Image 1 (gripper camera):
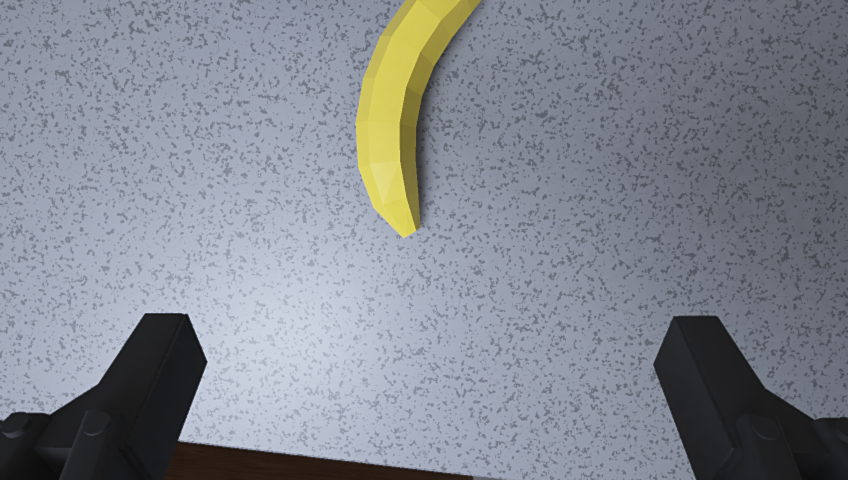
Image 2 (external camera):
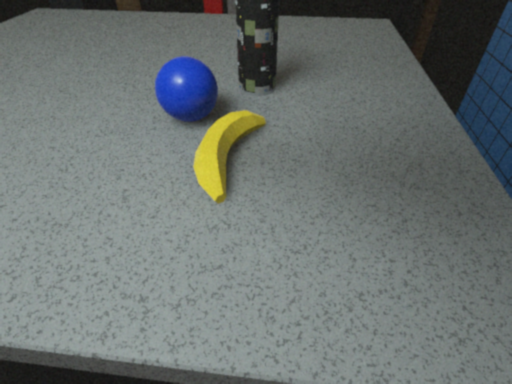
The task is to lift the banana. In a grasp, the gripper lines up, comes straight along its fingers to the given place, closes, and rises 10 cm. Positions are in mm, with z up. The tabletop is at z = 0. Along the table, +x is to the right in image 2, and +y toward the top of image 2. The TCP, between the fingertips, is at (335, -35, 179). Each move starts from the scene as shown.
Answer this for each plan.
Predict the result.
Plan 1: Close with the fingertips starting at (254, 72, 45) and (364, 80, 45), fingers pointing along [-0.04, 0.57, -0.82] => The fingers miss it, and close on air.
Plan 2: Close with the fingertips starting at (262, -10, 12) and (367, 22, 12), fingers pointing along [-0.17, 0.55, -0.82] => It's held firmly, and lifts cleanly.
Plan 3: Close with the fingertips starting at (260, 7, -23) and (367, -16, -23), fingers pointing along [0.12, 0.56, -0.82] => A finger hits the table on the way in.
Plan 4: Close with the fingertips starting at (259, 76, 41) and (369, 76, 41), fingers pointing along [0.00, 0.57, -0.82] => The fingers miss it, and close on air.
